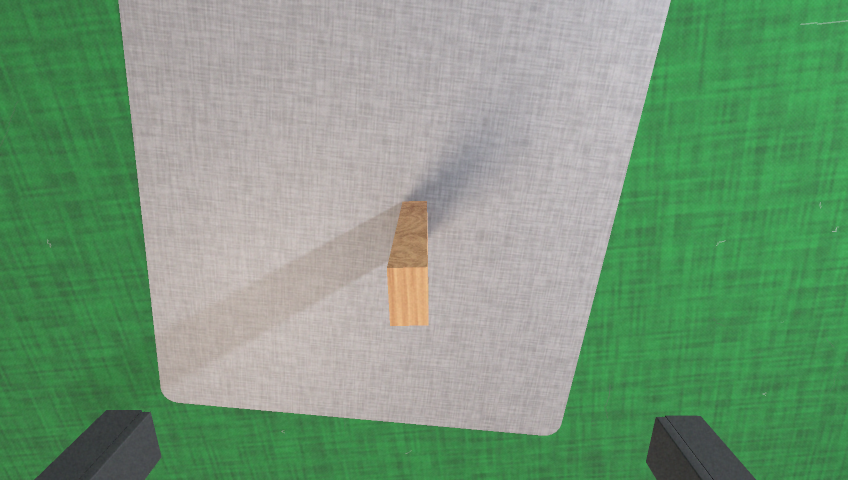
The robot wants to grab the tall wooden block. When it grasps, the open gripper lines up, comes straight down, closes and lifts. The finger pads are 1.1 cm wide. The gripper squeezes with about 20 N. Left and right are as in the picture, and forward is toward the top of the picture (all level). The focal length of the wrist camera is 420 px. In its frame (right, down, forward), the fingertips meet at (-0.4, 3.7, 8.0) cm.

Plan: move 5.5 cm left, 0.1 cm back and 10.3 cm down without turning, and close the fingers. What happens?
A finger hits the tall wooden block on the way in.

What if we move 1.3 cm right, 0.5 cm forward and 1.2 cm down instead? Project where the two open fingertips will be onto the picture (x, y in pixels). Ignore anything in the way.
(249, 372) and (686, 376)

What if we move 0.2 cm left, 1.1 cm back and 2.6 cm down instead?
(219, 393) and (584, 397)

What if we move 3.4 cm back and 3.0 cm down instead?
(245, 450) and (576, 453)
